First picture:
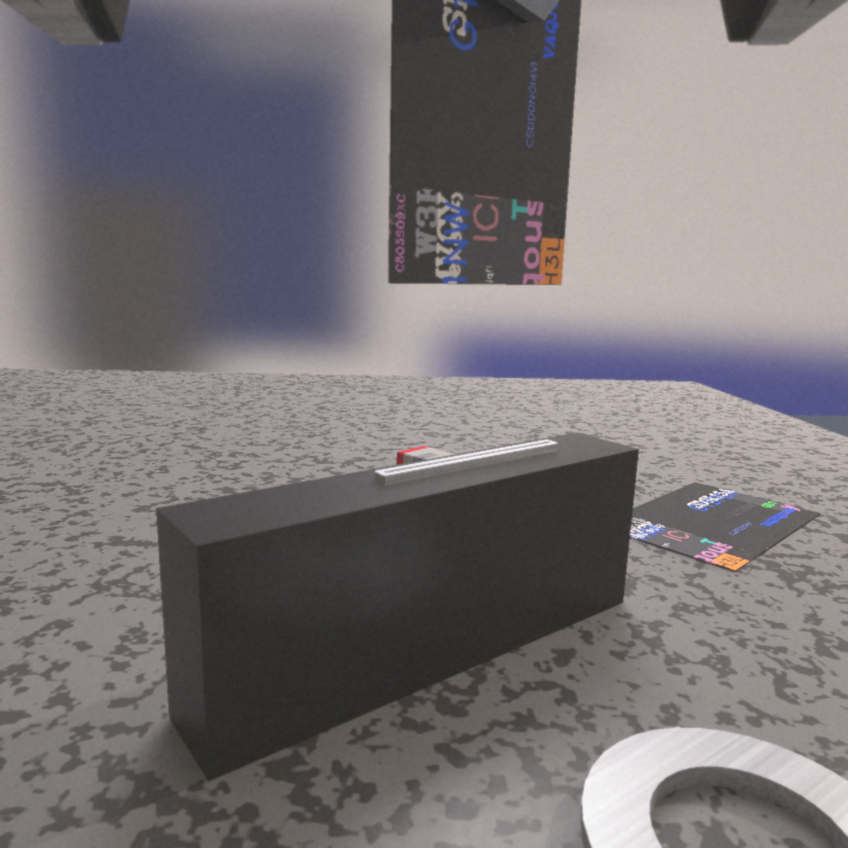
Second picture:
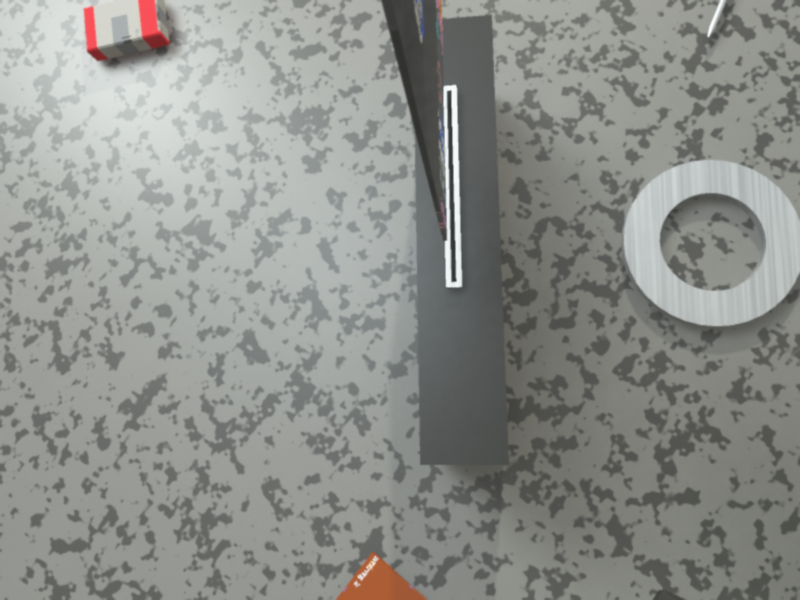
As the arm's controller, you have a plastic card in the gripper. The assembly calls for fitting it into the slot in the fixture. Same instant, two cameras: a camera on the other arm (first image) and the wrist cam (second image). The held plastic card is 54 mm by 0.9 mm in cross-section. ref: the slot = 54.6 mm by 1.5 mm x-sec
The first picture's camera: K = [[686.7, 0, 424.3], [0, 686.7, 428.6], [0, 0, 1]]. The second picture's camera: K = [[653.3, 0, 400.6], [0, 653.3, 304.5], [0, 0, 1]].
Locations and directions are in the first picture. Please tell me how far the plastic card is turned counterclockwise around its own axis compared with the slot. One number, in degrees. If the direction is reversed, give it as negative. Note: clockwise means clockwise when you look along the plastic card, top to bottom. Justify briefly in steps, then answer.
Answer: Across its bottom, its midline runs from (394, 283) to (556, 285)
Matched to the slot, that would run from (394, 283) to (556, 285)
So it's rolled about 0°
Answer: 0
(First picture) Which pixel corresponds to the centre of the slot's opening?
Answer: (474, 455)
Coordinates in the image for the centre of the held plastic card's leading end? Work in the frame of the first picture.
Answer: (483, 284)
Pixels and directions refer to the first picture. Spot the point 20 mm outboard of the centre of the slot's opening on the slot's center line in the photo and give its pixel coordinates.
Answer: (478, 376)
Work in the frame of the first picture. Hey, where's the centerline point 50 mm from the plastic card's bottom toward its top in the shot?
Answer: (493, 51)
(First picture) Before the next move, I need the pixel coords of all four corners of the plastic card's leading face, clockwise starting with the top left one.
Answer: (393, 283), (555, 285), (557, 285), (395, 283)
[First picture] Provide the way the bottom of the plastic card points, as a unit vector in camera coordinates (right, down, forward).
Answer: [-0.03, 0.97, 0.23]
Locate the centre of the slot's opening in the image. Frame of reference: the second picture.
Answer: (451, 183)
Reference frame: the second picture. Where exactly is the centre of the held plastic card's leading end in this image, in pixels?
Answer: (442, 115)
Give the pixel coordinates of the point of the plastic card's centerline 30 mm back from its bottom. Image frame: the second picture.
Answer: (430, 35)
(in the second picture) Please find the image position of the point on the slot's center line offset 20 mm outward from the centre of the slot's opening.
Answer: (447, 155)
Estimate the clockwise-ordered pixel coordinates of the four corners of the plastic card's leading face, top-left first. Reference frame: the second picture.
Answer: (437, 4), (441, 3), (447, 234), (443, 234)
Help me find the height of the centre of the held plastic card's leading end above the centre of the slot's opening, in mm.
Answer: 42.0 mm
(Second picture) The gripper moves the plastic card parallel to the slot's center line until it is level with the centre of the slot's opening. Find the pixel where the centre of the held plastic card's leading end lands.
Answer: (452, 184)
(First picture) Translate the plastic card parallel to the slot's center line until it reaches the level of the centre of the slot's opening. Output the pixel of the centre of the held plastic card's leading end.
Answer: (474, 456)
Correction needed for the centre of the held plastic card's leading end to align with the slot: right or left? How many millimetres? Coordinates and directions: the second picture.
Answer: Left, 0.2 mm
